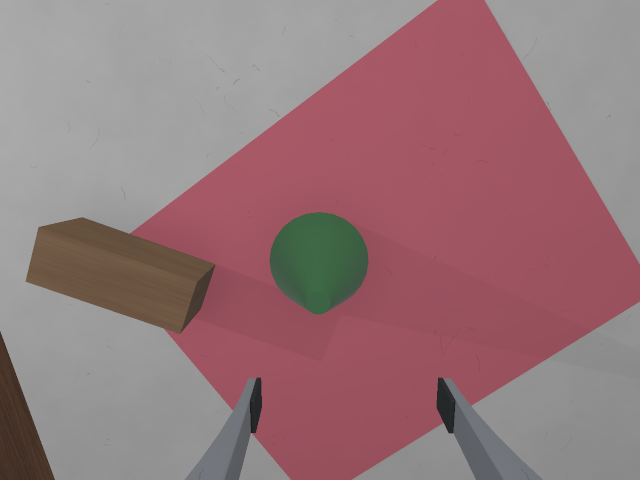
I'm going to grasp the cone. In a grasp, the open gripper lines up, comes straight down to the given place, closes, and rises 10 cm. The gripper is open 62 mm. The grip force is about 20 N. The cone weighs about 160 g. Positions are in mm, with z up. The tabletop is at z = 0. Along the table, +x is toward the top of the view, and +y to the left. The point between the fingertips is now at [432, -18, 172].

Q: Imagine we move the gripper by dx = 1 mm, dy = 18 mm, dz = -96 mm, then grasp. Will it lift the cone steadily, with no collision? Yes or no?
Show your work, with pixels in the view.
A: Open fingertips: [255, 299] and [360, 299]
Their height above the table: 76 mm
Way in: clear.
The fingers overlap it by 19 mm from their tips.
Width at the pads: 25 mm
Once gripped, the pads press on it about 20° from head-on.
Weight: about 160 g
Center of mass: [318, 270], 5 mm horizontally from the middle of where it's gripped
The pads can hold that.
Answer: Yes

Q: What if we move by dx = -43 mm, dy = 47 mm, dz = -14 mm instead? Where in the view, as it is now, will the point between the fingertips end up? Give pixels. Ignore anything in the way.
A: [231, 467]

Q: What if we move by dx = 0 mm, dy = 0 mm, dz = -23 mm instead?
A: [345, 360]

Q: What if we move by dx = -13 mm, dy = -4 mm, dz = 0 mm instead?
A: [360, 425]

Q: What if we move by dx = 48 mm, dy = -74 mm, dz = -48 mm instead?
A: [508, 234]
